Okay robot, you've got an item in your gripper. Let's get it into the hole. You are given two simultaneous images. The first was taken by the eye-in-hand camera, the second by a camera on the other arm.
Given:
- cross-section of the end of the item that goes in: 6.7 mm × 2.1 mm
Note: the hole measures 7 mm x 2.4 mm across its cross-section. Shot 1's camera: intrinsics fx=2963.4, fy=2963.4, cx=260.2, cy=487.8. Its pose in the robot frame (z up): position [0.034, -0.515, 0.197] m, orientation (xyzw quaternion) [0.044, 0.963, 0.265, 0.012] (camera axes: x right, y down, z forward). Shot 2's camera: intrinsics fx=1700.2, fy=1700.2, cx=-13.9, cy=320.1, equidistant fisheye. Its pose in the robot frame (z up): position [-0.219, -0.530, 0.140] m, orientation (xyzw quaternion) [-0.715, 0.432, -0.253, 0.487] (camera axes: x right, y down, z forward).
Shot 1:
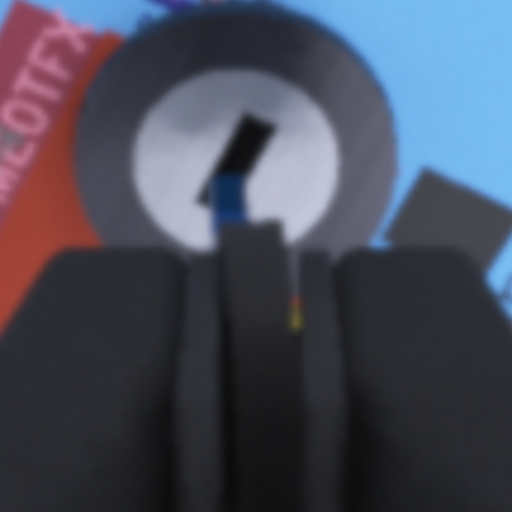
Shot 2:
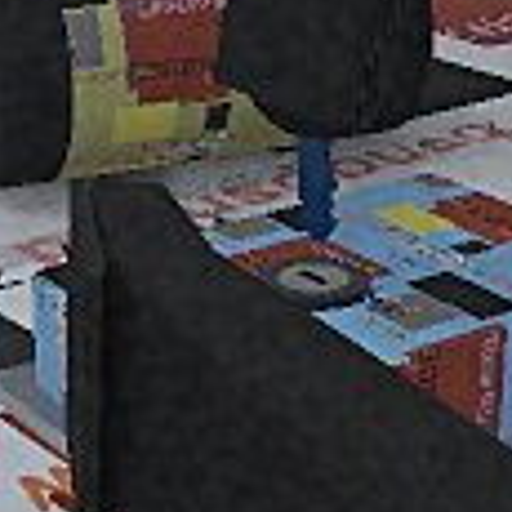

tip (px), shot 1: [226, 197]
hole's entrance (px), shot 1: [235, 164]
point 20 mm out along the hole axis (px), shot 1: [233, 312]
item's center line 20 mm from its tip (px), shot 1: [244, 364]
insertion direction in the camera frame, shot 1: [0.00, -0.51, 0.86]
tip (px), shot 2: [321, 238]
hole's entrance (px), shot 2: [313, 277]
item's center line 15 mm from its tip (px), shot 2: [317, 157]
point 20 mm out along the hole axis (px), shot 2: [314, 169]
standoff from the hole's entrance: 7.3 mm
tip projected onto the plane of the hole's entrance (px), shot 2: [320, 277]
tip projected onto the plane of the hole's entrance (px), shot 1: [227, 147]
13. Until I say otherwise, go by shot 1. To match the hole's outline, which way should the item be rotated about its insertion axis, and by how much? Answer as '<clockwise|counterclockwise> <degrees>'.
clockwise 27
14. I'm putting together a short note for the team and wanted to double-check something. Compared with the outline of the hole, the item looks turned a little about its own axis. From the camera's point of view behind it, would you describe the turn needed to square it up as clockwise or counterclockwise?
Clockwise
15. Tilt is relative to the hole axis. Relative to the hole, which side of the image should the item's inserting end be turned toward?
Right
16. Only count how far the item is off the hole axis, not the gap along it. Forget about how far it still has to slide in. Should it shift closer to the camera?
No
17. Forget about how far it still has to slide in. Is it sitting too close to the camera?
Yes
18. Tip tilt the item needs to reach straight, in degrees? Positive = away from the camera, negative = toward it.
+2°
